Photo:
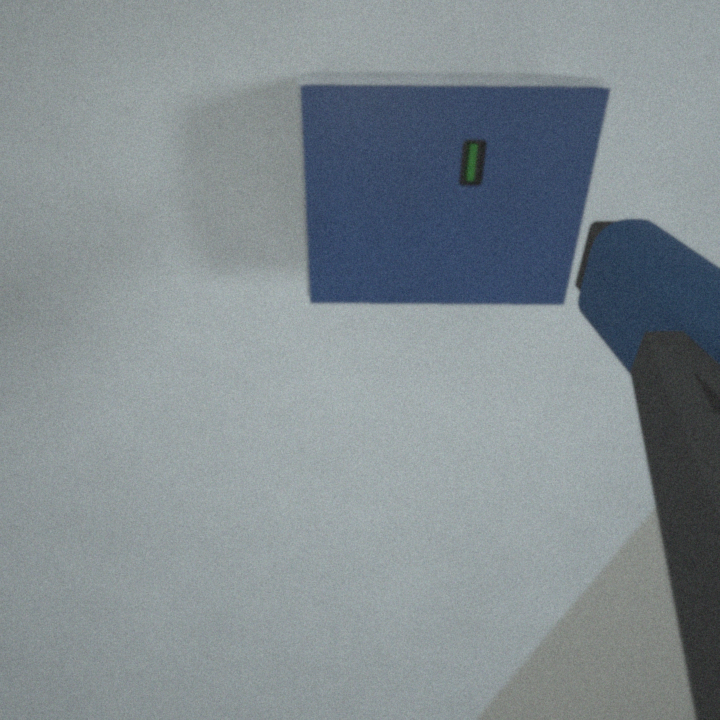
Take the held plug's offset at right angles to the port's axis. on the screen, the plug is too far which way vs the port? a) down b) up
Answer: a
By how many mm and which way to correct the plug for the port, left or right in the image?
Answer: 9.3 mm left
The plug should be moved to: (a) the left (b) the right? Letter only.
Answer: a
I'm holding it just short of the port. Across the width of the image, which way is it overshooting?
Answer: To the right.
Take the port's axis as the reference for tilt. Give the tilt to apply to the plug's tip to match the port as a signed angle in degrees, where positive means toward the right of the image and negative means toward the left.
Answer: +2.1°
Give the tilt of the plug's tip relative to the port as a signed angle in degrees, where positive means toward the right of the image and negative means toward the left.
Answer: -2.1°
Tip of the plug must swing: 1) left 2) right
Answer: 2
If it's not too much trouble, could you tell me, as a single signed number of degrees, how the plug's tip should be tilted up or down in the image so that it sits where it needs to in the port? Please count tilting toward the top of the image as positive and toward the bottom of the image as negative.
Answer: -3.7°
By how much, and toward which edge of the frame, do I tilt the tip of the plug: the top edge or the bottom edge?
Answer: 3.7° toward the bottom edge
